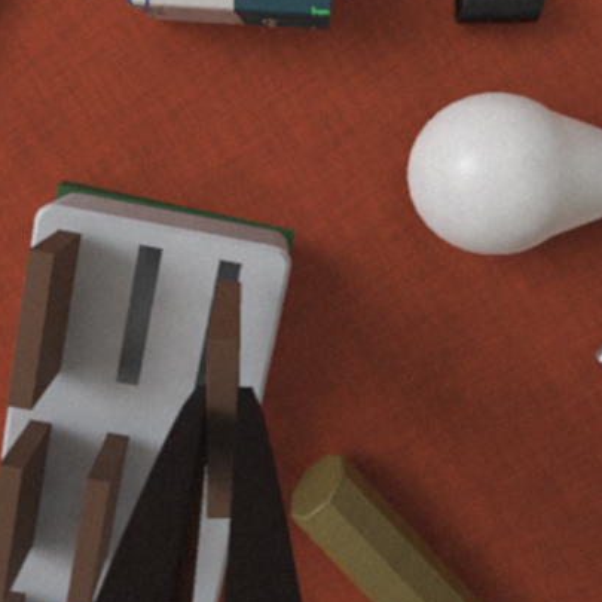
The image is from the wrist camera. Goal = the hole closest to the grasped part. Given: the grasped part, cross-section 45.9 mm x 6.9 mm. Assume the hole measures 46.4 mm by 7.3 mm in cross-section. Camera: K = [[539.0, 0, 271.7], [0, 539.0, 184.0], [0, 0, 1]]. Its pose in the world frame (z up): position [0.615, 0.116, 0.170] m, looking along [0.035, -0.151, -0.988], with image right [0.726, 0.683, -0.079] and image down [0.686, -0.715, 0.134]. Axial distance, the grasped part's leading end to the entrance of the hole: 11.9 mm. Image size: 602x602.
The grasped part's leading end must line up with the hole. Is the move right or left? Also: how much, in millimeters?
left, 4.5 mm

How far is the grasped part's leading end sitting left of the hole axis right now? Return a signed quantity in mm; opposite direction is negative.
-4.5

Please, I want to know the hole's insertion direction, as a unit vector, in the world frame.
[-0.09, -0.06, -0.99]

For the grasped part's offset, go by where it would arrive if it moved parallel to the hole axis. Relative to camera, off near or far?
Far

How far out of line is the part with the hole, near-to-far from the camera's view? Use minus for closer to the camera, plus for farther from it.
+1.6 mm

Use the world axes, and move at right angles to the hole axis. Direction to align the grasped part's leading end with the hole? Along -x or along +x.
-x

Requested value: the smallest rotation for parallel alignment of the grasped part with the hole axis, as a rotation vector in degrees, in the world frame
[-1, -2, 0]

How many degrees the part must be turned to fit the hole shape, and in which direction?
10° clockwise

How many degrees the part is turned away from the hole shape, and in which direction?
10° counterclockwise

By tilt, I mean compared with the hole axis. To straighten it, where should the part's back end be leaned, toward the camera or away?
It should be leaned toward the camera.

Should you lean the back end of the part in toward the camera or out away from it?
toward
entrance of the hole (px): [217, 330]
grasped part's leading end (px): [228, 354]
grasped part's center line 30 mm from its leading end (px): [223, 416]
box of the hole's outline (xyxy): [192, 259, 242, 399]
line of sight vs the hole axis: 24 degrees
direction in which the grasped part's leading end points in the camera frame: [-0.03, -0.19, 0.98]
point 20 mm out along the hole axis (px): [212, 361]
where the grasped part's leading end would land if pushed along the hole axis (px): [230, 337]
